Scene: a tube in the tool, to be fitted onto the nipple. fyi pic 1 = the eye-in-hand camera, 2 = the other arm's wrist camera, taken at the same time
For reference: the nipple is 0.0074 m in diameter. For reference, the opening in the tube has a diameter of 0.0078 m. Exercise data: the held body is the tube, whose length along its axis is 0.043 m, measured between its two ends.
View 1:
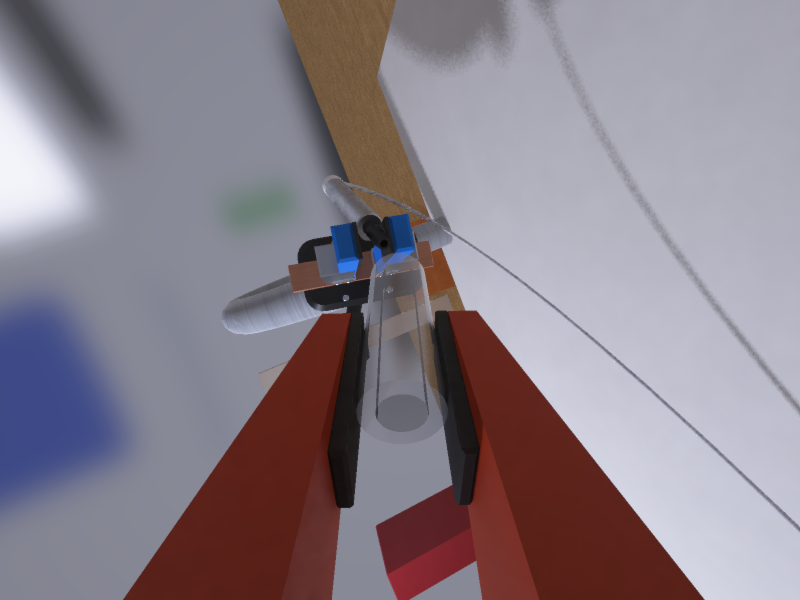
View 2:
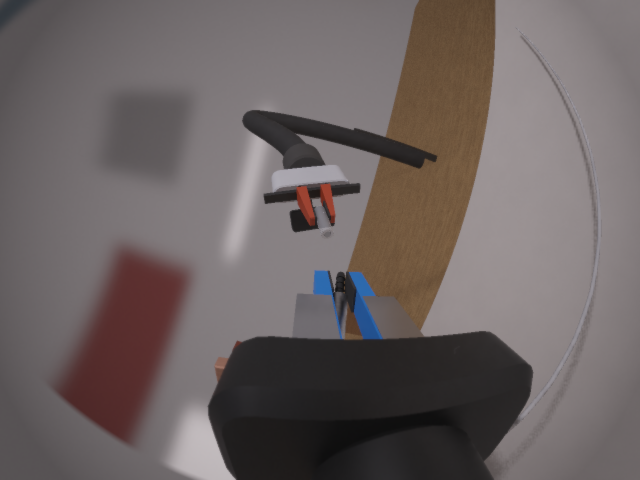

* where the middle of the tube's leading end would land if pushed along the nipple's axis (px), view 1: (339, 204)
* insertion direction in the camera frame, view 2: [-0.13, 0.67, -0.73]
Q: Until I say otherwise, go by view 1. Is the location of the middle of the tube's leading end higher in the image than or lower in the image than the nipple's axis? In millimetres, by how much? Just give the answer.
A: higher, 19 mm
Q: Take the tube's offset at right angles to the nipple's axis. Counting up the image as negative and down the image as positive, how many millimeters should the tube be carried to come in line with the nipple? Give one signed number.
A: +19 mm
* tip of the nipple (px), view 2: (341, 274)
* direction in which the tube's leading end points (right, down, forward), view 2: [0.20, 0.66, -0.72]
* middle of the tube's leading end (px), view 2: (327, 234)
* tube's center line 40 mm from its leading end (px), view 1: (401, 397)
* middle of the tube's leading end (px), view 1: (397, 277)
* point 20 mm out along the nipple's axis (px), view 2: (342, 255)
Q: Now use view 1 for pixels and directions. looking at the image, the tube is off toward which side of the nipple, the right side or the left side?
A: the left side
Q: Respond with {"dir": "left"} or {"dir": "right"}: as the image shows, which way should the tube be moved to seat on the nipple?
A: {"dir": "right"}
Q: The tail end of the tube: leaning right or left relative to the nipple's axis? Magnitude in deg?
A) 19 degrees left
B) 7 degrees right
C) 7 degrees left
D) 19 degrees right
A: A
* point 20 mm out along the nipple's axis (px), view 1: (400, 261)
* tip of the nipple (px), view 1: (384, 243)
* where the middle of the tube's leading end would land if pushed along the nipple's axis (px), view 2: (318, 286)
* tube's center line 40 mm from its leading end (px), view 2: (319, 212)
